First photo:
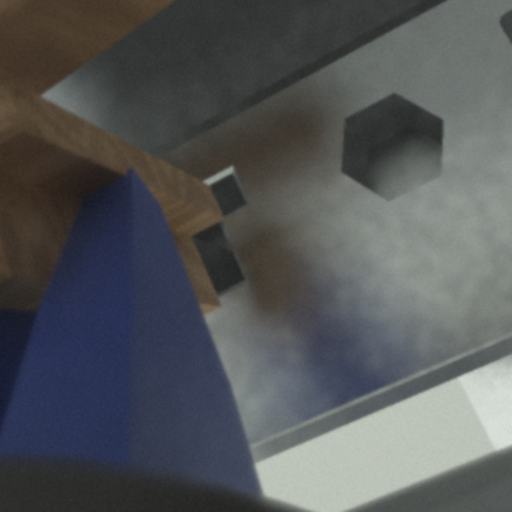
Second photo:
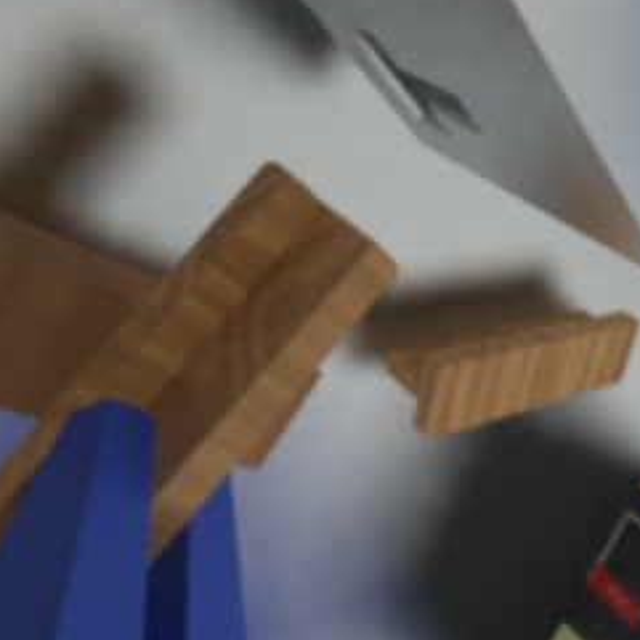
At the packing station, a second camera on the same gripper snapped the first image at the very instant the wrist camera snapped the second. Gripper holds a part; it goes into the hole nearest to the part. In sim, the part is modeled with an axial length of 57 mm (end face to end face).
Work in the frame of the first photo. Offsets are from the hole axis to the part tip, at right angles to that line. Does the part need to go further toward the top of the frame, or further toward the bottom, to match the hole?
Further toward the top

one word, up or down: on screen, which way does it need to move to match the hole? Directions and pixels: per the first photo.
up

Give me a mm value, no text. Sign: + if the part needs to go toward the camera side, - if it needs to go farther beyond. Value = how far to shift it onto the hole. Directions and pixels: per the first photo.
-4

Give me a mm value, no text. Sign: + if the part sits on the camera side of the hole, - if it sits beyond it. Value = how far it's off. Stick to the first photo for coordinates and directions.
4

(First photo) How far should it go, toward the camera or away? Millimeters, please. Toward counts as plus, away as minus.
-4 mm
